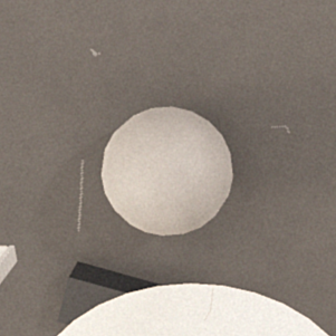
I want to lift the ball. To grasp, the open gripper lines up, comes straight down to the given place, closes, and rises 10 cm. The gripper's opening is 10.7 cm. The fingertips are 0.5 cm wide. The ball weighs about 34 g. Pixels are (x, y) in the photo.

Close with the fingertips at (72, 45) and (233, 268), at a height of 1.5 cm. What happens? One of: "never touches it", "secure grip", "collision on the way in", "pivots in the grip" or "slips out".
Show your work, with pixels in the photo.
Way in: clear.
The fingers overlap it by 3.2 cm from their tips.
Width at the pads: 4.6 cm
Once gripped, the pads press on it about 10° from head-on.
Weight: about 34 g
Center of mass: (168, 171), 0.5 cm horizontally from the middle of where it's gripped
The pads can hold that.
Answer: secure grip
